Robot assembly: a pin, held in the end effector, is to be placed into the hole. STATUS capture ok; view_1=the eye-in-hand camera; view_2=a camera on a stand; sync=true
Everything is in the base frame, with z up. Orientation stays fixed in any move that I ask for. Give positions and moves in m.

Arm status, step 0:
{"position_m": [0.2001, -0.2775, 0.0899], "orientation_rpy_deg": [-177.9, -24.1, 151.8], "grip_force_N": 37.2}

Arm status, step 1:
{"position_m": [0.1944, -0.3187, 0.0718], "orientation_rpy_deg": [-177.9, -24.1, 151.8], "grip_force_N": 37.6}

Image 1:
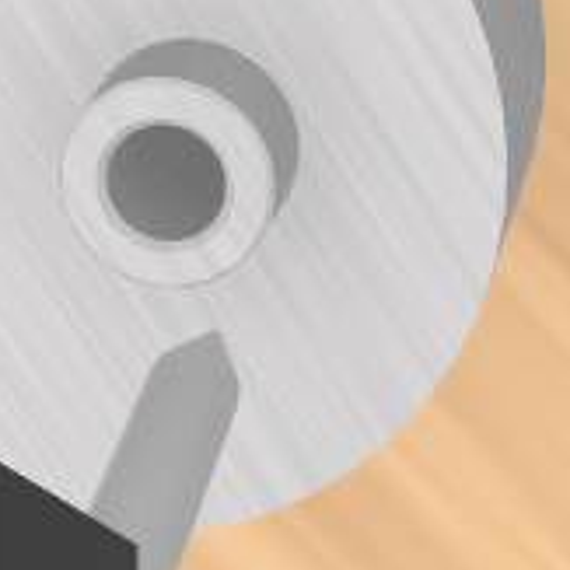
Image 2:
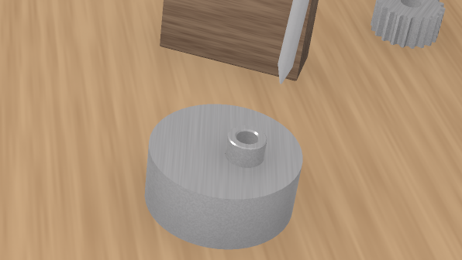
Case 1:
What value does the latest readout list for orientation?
[-177.9, -24.1, 151.8]

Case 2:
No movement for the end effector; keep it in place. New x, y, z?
[0.1944, -0.3187, 0.0718]
